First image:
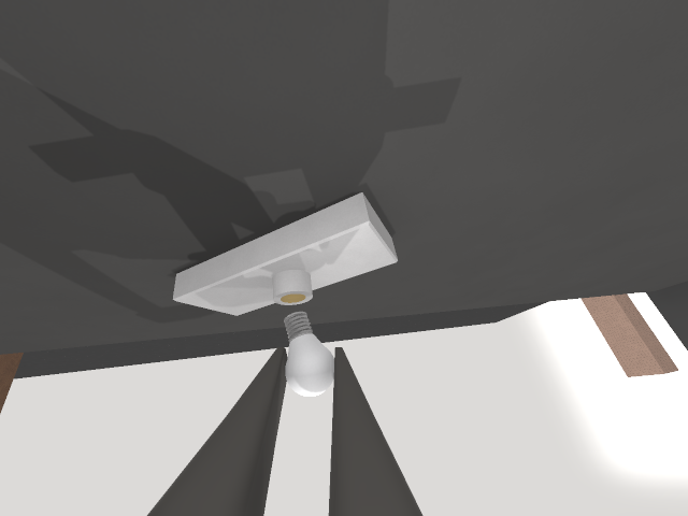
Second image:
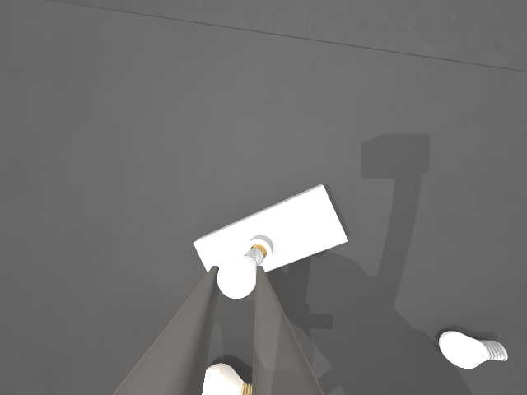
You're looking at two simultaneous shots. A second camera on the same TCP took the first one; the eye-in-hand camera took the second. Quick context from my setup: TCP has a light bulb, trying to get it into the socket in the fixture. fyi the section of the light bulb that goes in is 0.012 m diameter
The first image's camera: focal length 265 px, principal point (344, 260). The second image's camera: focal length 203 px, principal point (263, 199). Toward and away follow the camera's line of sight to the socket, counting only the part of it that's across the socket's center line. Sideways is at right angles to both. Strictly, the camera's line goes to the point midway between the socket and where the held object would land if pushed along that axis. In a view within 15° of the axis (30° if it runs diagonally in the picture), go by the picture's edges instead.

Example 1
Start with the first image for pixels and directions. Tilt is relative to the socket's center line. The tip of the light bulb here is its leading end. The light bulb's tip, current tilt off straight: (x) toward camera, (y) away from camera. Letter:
y
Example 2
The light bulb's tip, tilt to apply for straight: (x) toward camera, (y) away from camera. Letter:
x
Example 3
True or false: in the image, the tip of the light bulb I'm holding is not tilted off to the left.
False
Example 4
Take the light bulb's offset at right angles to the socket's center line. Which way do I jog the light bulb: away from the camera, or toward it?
toward
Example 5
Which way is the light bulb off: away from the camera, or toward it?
away
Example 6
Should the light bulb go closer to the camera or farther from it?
Closer
